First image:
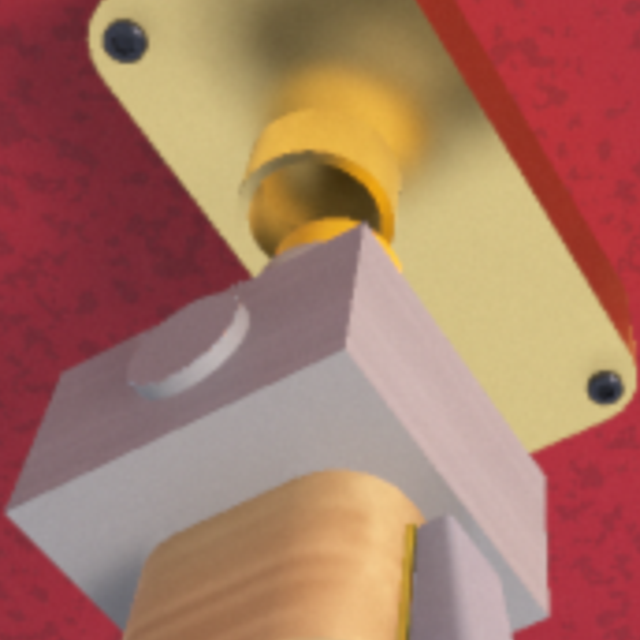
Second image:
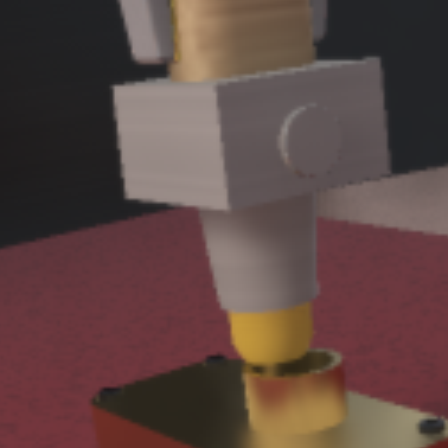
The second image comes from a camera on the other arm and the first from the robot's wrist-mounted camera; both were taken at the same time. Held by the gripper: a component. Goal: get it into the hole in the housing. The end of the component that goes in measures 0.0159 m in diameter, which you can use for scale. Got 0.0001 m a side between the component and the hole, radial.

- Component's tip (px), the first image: [339, 262]
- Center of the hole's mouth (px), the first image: [315, 221]
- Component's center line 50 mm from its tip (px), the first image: [293, 530]
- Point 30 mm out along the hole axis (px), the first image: [286, 362]
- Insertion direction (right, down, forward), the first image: [-0.05, -0.57, 0.82]
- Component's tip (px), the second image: [275, 354]
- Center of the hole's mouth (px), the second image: [292, 363]
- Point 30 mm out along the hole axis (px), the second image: [274, 209]
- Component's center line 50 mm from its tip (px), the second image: [246, 98]
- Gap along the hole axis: 1 mm
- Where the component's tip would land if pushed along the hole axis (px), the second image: [275, 357]
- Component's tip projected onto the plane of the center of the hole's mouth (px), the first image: [339, 259]
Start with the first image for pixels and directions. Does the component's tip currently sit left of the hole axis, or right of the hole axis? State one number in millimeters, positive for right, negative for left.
4
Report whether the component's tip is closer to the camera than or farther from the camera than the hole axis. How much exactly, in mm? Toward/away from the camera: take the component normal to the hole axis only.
Farther, 5 mm
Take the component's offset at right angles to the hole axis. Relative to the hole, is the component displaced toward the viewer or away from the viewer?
Away from the viewer
